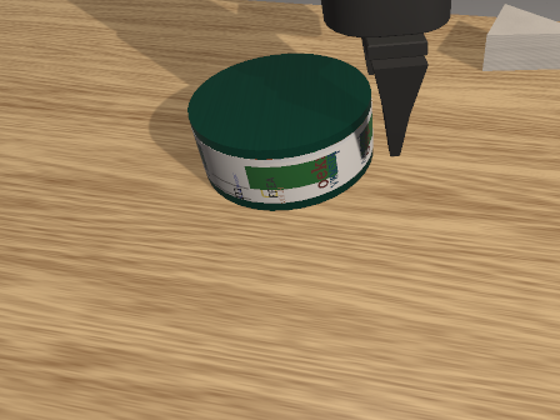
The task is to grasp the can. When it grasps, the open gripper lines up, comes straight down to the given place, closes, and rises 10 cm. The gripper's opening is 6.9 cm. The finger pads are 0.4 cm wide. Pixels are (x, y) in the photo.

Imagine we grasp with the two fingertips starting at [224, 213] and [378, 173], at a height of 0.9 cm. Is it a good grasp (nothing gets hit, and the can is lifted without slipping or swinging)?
No.
